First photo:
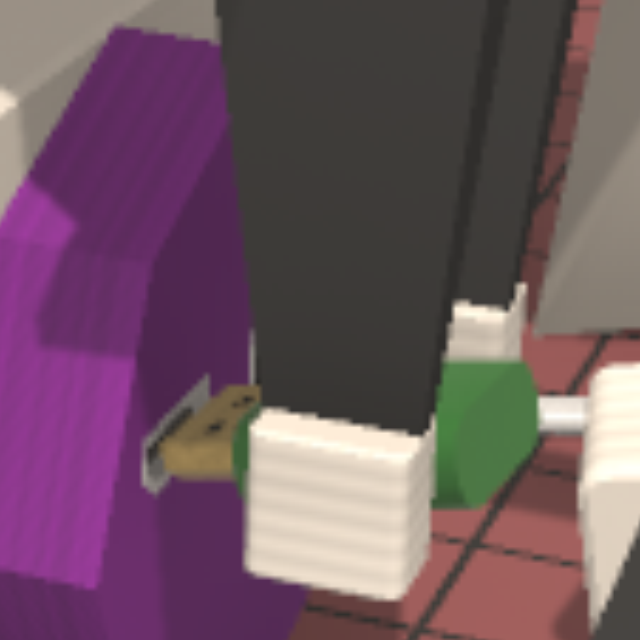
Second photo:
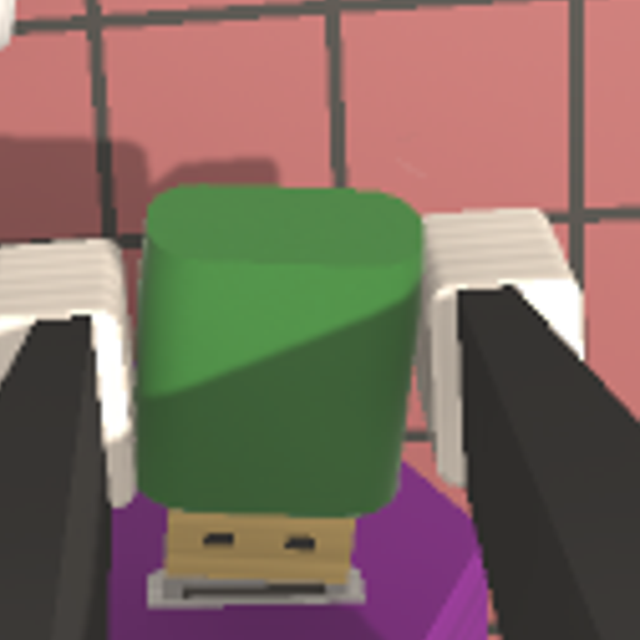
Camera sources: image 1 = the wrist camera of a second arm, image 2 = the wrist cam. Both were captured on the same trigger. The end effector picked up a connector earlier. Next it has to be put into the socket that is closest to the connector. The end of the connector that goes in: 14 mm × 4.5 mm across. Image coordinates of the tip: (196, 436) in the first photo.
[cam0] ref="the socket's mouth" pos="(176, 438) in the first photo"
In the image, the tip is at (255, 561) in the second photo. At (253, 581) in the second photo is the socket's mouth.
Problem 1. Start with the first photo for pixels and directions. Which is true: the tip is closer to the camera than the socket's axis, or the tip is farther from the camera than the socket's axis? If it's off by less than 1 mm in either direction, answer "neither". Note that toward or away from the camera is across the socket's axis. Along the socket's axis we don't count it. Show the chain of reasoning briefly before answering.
The first photo: tip at (196, 436), socket at (176, 438)
The second photo: tip at (255, 561), socket at (253, 581)
Let g be the gap along the axis, d the offset away from the first photo's camera, and s the offset downward in the first photo
s ≈ -0.6 mm
In the first photo it looks 1.8 mm out along the axis: 0.94 g + 0.33 d = 1.8
In the second photo it looks 0.2 mm across the axis (right is positive): -0.88 d + 0.47 s = 0.2
Solving: g = 2.1 mm, d = -0.5 mm
=> neither

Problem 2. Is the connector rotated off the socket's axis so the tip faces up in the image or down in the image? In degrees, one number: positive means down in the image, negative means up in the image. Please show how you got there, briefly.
Tip at (196, 436)
30 mm back along its center line: (475, 433)
If it were straight, that would be at (489, 496)
The difference has a component of 57.8 px up in the image
At about 10.64 px/mm, that's 57.8 / 10.64 = 5.4 mm
Its back end leans asin(5.4 / 30) = 10° that way, so its tip points down in the image
=> 10

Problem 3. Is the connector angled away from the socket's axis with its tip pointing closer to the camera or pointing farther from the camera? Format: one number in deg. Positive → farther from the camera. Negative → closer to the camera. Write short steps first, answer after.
If it were straight, the connector would be seen about 71° from end-on
It's seen about 60° from end-on
Its back end leans 71 - 60 = 11° closer to the camera, so its tip points farther from the camera
=> 11

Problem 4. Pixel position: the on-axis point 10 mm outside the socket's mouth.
(272, 457)

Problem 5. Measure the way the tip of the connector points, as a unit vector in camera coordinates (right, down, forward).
[-0.90, 0.03, 0.43]

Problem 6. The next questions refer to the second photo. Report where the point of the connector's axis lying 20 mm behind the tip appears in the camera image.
(272, 362)

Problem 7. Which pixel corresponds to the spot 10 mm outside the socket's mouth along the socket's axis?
(249, 466)

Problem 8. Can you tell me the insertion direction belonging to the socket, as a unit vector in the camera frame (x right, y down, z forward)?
[0.07, 0.94, 0.32]

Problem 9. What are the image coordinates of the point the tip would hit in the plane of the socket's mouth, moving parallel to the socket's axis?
(256, 585)

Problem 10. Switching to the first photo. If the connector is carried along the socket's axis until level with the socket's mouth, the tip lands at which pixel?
(176, 432)
